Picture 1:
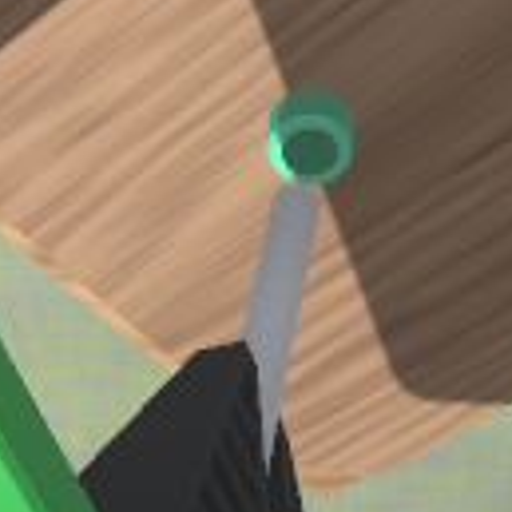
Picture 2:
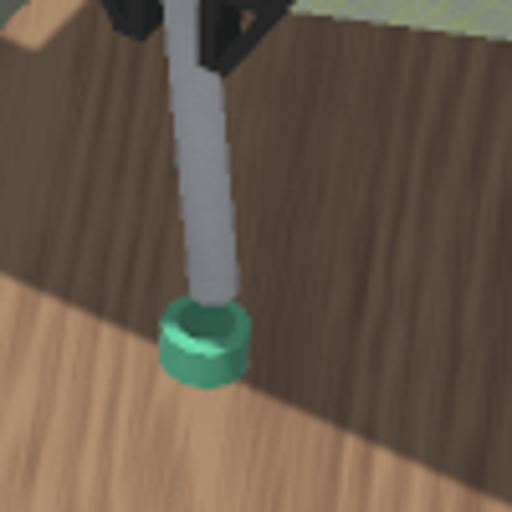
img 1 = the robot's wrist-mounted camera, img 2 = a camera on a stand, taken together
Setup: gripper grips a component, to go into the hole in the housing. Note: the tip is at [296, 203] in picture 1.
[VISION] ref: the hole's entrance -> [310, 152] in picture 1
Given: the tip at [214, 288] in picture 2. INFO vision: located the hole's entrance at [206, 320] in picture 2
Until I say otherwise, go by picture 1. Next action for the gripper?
Swing the component's back end 6.2° right and 4.8° to the far side, pivoting on its tip. Move the component 1.3 mm right and 1.8 mm to the near side. Then guide it straight in.
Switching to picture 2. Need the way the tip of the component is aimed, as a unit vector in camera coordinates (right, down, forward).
[0.14, 0.81, 0.57]
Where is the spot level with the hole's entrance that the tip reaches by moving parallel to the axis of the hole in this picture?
[209, 336]
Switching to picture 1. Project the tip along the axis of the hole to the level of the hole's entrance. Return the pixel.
[297, 166]
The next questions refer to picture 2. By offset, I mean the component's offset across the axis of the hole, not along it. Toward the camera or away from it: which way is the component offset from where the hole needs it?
Toward
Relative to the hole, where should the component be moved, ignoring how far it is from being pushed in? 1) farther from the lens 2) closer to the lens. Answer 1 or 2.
1
